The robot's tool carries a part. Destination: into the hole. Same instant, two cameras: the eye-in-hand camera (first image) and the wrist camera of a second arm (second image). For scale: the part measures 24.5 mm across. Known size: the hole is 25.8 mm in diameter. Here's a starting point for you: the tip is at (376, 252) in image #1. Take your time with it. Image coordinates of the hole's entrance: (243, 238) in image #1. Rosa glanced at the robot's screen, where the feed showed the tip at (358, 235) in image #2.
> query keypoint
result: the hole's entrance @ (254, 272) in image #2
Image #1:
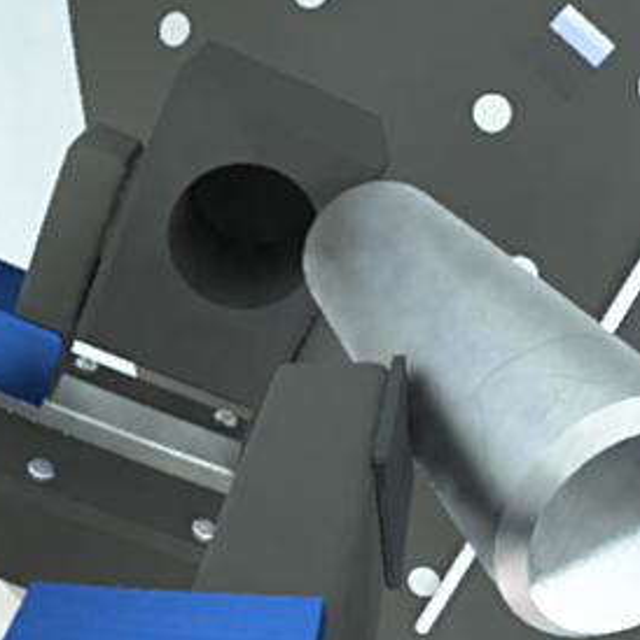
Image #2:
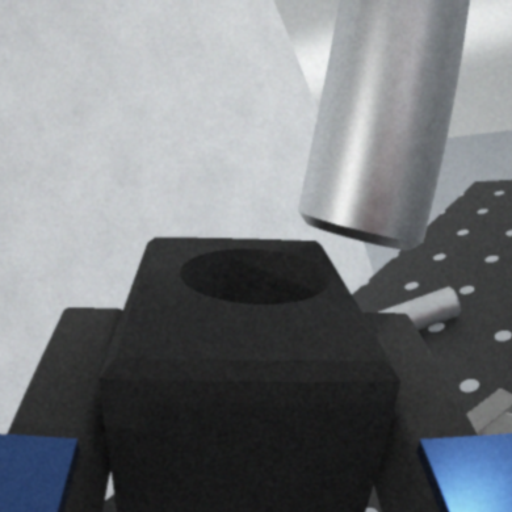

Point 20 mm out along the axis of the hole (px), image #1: (232, 284)
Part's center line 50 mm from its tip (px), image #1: (491, 377)
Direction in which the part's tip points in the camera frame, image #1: [-0.39, -0.39, 0.84]
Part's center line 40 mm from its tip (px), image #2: (399, 32)
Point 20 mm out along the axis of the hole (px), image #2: (260, 156)
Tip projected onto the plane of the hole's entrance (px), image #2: (355, 259)
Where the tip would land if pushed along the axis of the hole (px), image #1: (374, 242)

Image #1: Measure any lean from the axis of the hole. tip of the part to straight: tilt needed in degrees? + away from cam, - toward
-4°

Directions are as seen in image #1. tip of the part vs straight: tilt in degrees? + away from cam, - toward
+4°

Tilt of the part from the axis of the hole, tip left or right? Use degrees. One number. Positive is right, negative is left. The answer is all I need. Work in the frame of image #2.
-8

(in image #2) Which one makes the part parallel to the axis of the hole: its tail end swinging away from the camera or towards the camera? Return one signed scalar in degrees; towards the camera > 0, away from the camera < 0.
10

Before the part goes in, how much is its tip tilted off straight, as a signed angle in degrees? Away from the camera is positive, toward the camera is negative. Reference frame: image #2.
-10°
